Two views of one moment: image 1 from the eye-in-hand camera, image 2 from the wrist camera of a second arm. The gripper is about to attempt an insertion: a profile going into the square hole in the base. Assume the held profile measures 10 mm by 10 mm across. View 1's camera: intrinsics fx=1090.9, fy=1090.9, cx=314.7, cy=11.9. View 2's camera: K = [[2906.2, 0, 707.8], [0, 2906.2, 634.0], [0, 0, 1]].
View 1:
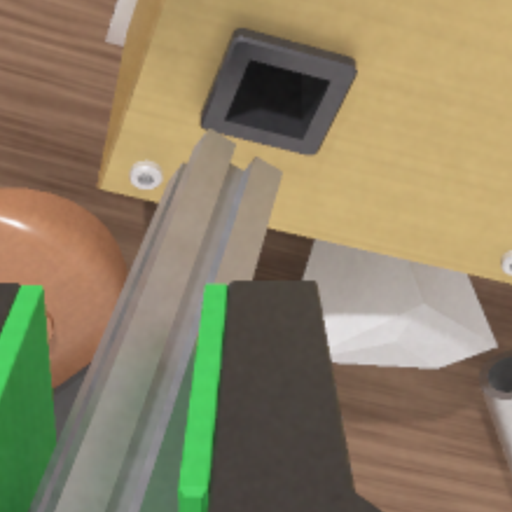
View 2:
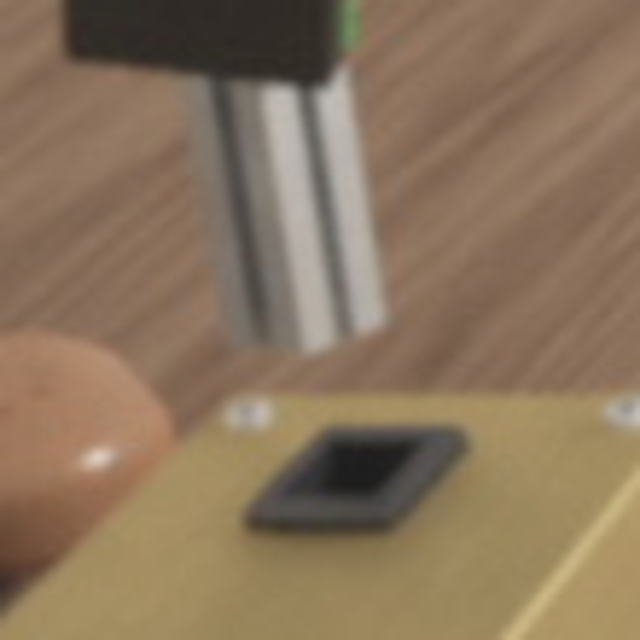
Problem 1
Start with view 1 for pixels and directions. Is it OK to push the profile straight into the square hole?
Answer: No. Swing the profile's back end 11 degrees to the right and 5 degrees further from the camera, pivoting on its leading end. Twist it 12 degrees anticlockwise, as seen from its back end. Shift the profile 0.0058 m to the right and 0.0025 m nearer to the camera. Then slide it straight in.
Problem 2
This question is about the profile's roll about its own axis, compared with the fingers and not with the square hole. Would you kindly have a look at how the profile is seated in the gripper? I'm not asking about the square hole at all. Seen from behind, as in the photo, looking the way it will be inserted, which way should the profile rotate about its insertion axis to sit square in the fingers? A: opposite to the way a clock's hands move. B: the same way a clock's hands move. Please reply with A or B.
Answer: A
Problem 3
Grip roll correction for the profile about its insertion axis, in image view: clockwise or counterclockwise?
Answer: counterclockwise
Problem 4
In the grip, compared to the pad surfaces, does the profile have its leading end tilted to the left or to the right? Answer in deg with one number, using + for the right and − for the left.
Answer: 10
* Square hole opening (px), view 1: (277, 101)
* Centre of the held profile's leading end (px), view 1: (225, 176)
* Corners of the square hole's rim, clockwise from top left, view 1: (249, 59), (331, 80), (302, 140), (224, 120)
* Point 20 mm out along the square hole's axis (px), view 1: (275, 223)
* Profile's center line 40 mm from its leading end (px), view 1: (117, 475)
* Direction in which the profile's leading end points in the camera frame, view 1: [0.16, -0.51, 0.85]
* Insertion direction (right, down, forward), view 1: [-0.02, -0.60, 0.80]
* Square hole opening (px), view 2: (352, 467)
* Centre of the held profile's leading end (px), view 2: (306, 335)
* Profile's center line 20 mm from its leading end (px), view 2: (268, 111)
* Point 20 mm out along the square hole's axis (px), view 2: (285, 265)
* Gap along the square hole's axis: 0.0107 m
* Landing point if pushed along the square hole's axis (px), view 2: (341, 440)
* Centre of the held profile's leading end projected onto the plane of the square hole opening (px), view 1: (229, 114)
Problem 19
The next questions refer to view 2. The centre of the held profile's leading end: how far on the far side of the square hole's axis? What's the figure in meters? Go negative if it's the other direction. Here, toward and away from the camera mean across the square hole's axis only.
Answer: 0.0064
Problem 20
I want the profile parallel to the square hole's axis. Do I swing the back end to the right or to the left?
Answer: Left
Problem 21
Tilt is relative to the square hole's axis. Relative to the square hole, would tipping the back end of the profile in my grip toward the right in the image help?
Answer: No
